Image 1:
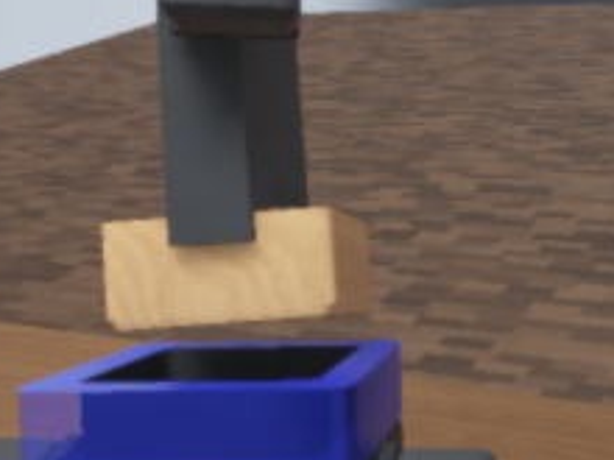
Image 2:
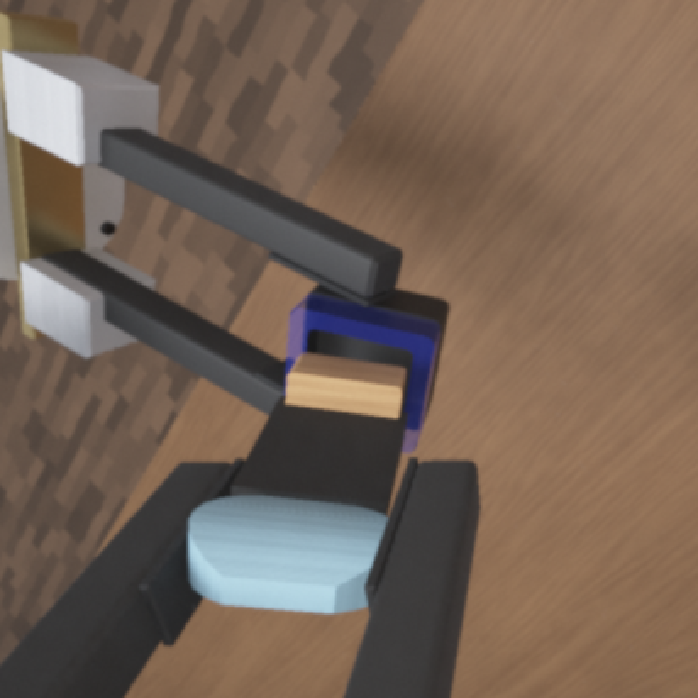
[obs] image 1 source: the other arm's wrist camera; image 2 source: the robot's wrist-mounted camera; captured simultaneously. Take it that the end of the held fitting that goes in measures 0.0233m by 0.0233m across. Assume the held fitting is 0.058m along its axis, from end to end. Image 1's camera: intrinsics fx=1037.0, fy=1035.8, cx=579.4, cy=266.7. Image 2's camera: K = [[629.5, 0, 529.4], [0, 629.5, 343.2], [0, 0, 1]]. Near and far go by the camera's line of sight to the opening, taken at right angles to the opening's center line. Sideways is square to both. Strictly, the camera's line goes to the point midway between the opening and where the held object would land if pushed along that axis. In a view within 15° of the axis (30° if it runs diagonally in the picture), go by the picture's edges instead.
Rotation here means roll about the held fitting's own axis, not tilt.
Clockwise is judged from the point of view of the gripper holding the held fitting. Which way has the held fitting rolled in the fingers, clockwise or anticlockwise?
clockwise

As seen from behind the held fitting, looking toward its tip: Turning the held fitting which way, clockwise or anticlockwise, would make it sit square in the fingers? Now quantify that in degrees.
13.5 deg anticlockwise
